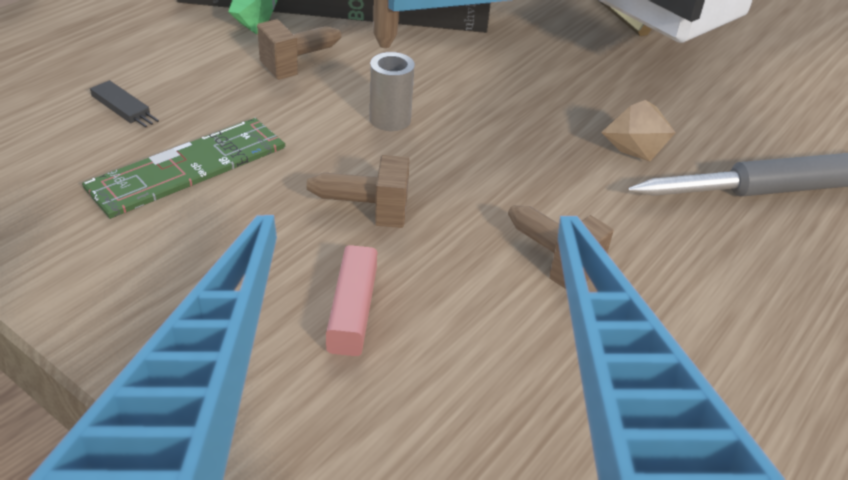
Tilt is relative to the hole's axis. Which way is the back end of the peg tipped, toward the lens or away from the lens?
Away from the lens
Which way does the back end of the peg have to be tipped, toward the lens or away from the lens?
Toward the lens
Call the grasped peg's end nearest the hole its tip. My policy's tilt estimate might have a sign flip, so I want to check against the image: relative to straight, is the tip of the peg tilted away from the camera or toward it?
The tip is tilted toward the camera.
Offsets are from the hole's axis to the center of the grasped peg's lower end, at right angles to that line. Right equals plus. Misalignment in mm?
-3 mm
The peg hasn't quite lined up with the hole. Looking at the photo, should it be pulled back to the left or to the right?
It should be pulled back to the right.
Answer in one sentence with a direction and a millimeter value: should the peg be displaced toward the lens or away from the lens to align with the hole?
It should be displaced 2 mm away from the lens.
